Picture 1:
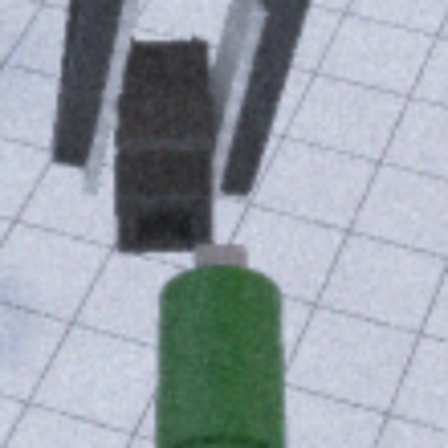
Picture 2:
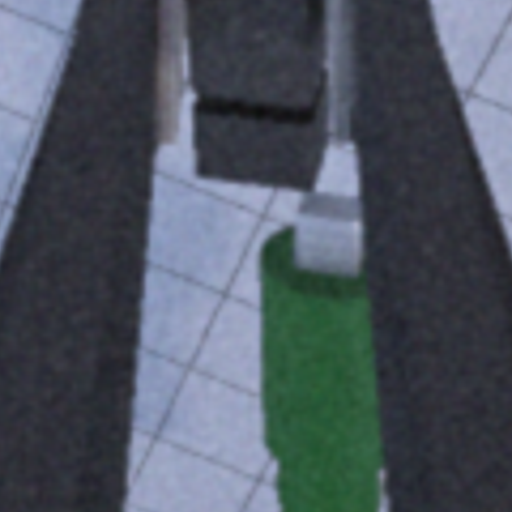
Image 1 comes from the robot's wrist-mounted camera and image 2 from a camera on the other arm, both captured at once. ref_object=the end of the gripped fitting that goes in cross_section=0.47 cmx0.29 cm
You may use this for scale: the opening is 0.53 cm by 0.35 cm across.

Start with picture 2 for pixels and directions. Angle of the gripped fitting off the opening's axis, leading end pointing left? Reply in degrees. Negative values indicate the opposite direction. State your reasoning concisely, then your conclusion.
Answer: Leading end at (330, 205)
30 mm back along its center line: (328, 491)
If it were straight, that would be at (336, 501)
The difference has a component of 7.1 px left
At about 12.43 px/mm, that's 7.1 / 12.43 = 0.6 mm
Its back end leans asin(0.6 / 30) = 1° that way, so its leading end points right
Answer: -1
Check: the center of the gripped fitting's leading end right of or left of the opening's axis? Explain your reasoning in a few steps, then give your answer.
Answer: Leading end at (330, 205), opening at (264, 159)
Gap along the axis ≈ 3.7 mm
Pushed straight in, it lands at (329, 165)
Its miss has a component of 65.3 px right
Scale that way ≈ 13.72 px/mm
Offset = 65.3 / 13.72 = 4.8 mm
Answer: Right
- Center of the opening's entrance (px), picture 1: (165, 227)
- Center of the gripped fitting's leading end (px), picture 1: (220, 256)
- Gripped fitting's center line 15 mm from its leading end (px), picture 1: (220, 384)
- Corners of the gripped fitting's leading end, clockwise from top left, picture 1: (193, 244), (247, 244), (247, 267), (193, 267)
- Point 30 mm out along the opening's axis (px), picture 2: (275, 459)
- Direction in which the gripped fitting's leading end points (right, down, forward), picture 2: [-0.01, -0.88, -0.47]
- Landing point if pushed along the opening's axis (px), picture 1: (219, 227)
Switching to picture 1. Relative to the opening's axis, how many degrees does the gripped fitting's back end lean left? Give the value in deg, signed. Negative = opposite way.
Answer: +1
